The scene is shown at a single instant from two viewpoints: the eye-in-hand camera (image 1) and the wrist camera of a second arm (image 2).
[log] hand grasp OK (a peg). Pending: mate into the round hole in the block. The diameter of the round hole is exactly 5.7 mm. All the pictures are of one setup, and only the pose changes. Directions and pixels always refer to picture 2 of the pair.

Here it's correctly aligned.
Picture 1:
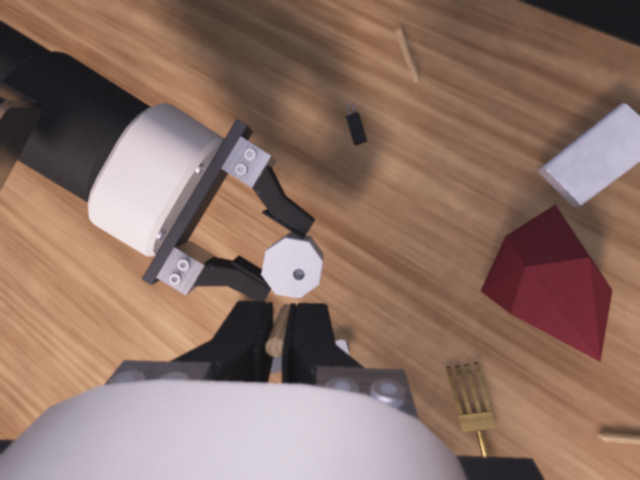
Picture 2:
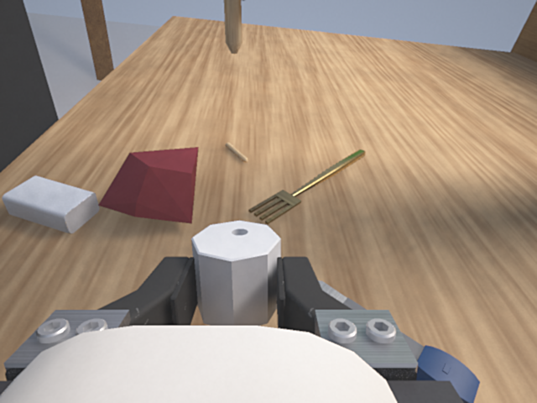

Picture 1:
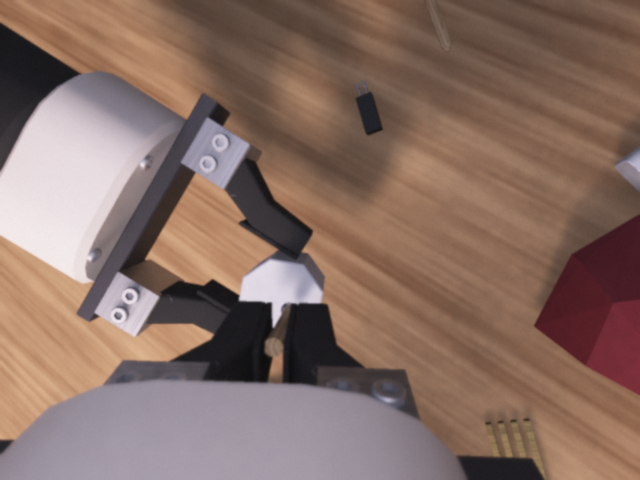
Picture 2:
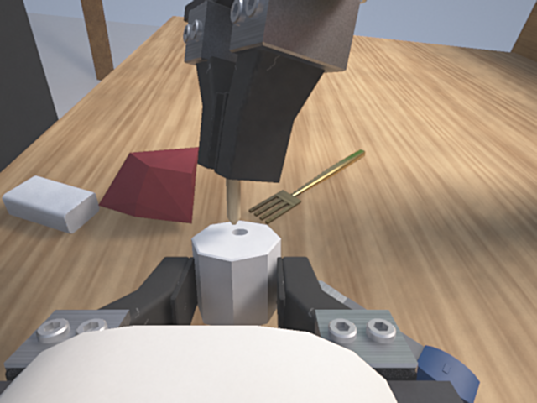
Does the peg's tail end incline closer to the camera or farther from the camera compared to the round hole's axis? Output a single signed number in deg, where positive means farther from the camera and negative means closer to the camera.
-2

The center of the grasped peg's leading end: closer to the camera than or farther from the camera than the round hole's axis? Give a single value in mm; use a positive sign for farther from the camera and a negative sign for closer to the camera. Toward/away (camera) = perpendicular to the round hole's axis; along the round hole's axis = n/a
+1
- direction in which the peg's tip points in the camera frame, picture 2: [-0.02, 0.93, 0.37]

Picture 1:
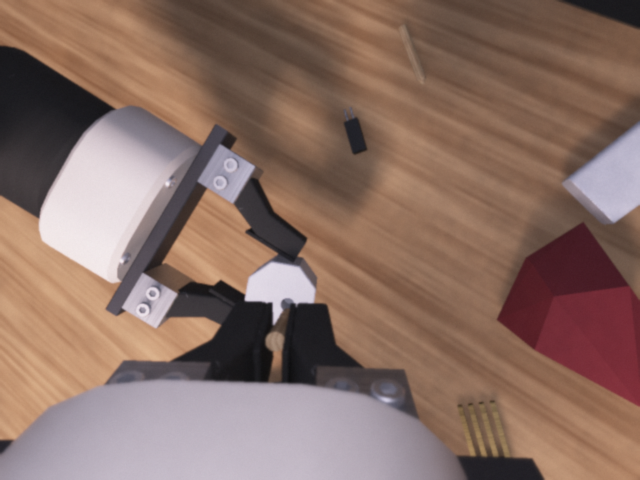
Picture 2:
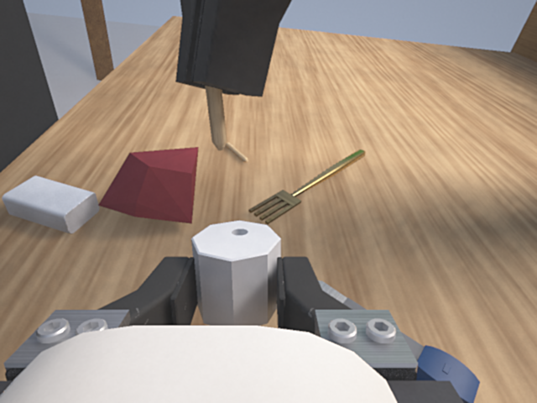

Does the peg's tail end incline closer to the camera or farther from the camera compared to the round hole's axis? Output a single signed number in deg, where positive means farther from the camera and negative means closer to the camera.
-2

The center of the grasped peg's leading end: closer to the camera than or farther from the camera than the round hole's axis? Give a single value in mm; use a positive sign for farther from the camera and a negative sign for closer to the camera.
+1
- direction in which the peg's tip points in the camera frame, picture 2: [0.06, 0.92, 0.38]

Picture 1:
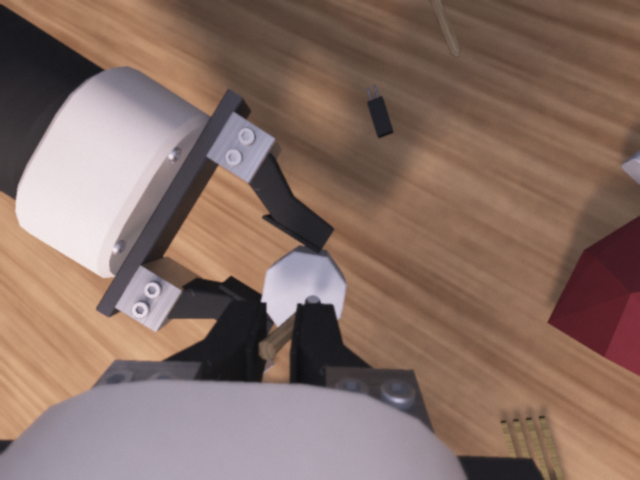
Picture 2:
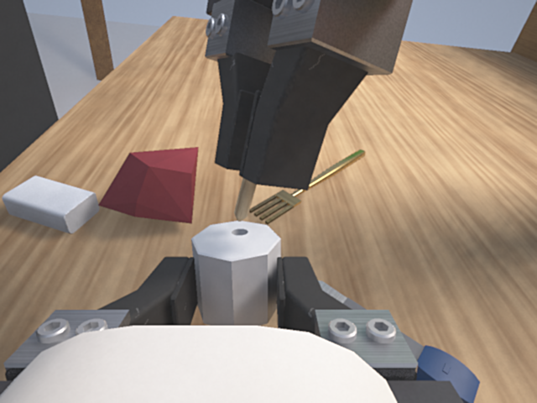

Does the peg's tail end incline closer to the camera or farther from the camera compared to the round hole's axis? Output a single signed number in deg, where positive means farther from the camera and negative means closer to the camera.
-14

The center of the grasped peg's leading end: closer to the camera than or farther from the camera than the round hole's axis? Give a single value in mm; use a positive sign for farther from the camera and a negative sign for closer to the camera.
0
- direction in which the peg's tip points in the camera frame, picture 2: [-0.26, 0.82, 0.52]

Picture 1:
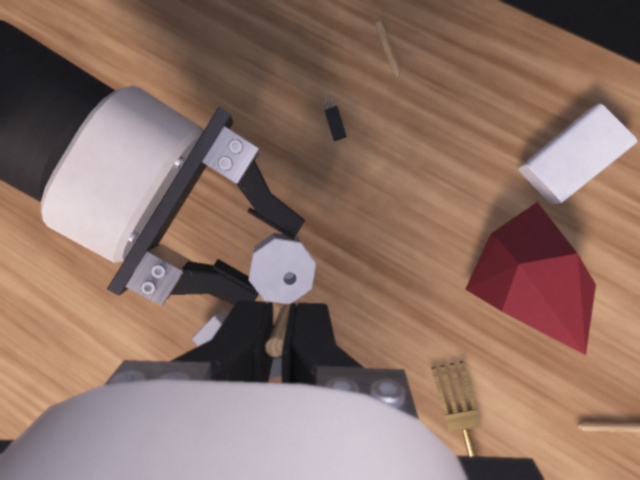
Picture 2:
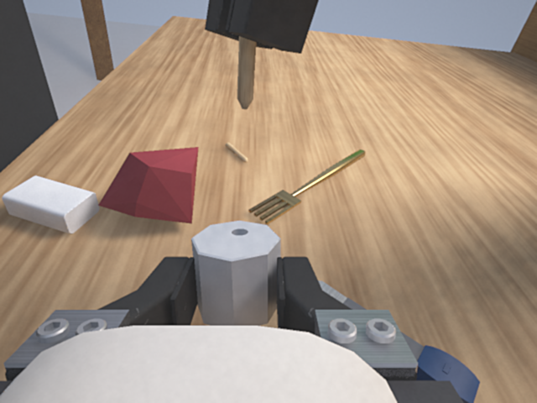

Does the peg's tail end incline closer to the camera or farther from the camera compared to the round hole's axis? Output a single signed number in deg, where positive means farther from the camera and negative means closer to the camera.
-7

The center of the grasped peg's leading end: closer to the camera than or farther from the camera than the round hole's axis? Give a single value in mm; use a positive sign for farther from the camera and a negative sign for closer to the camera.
-2
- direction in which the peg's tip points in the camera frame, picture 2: [-0.08, 0.89, 0.45]

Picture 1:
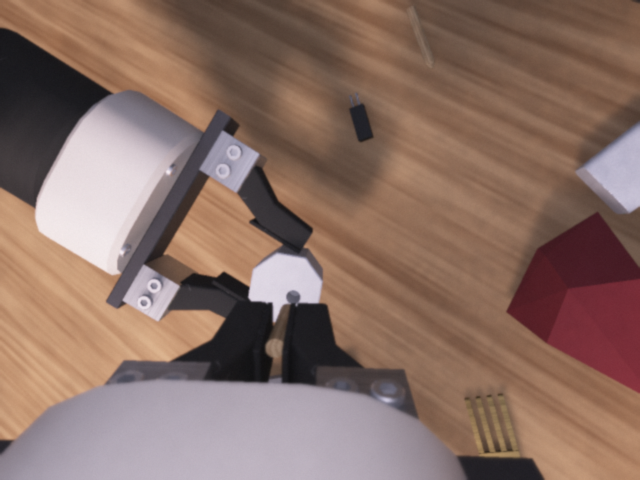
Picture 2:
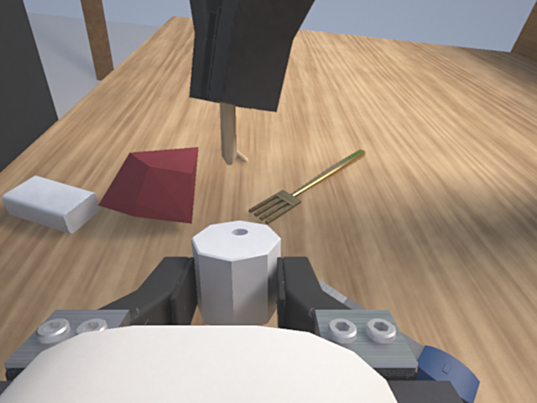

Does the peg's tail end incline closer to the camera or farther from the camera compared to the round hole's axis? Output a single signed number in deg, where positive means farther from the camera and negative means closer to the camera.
0

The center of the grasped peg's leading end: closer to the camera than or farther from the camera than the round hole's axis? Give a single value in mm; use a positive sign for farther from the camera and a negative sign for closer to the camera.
-1
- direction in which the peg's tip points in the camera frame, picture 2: [-0.01, 0.94, 0.34]
